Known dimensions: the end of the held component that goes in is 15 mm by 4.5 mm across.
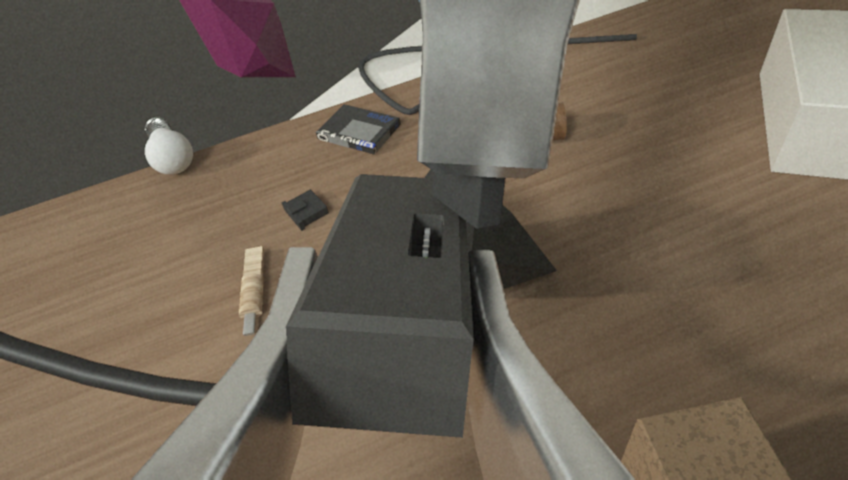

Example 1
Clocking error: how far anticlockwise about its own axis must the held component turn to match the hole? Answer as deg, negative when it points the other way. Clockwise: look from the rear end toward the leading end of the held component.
-28

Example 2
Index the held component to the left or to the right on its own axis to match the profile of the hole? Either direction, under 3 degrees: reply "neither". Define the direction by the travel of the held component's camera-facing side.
Left

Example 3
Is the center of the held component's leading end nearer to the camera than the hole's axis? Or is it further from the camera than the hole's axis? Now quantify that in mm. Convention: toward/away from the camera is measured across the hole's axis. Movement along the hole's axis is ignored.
Further, 8.5 mm

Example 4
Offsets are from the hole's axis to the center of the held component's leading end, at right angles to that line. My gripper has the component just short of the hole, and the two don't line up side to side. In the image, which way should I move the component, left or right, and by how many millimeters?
Left, 5.6 mm

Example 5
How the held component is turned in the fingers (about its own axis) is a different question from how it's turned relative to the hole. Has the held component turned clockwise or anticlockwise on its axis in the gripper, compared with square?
Anticlockwise

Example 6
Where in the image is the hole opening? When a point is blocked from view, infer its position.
[426, 233]

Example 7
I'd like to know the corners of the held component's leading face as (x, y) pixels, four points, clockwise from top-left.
[431, 195], [454, 192], [501, 225], [476, 230]

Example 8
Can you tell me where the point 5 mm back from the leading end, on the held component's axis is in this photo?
[467, 180]

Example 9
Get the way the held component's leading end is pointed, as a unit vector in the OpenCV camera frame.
[-0.04, 0.90, 0.43]

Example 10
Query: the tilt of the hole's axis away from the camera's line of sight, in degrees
65 degrees

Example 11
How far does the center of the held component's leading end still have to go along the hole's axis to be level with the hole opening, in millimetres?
0.8 mm

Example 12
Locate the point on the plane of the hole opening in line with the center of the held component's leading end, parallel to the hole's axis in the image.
[464, 214]

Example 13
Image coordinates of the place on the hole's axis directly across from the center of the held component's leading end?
[427, 228]
